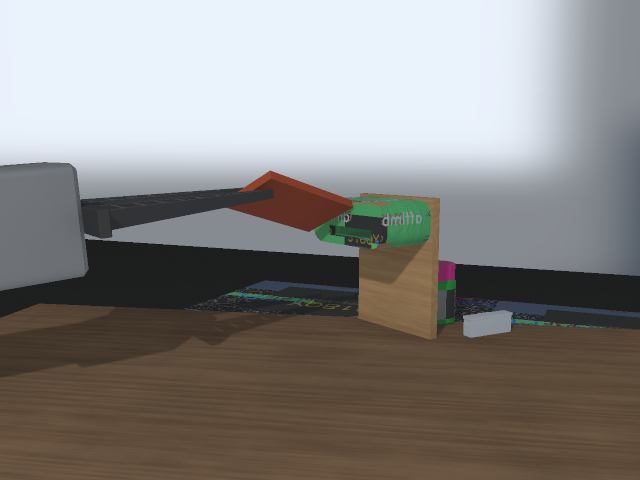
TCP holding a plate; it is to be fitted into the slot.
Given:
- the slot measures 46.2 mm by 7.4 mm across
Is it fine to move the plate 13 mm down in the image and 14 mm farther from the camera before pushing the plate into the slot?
No. That move goes the wrong way. Tilt the plate's tail end 15 deg down in the image and 9 deg farther from the camera, pivoting on its leading end. Turn it 29 deg clockwise, as seen from its tail end. Move the plate 13 mm down in the image and 14 mm closer to the camera. Then guide it straight in.
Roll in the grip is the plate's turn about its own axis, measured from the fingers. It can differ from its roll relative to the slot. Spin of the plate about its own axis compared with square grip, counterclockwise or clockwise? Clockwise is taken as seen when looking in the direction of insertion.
Counterclockwise
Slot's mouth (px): (349, 232)
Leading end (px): (329, 216)
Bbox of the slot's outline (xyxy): [329, 224, 371, 241]
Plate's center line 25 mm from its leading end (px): (306, 208)
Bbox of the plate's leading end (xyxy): [307, 200, 353, 232]
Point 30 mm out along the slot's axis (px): (316, 235)
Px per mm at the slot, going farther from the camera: 0.9
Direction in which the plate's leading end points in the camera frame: [0.68, 0.20, 0.70]
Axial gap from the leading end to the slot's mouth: 6 mm
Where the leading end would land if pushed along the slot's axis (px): (336, 216)
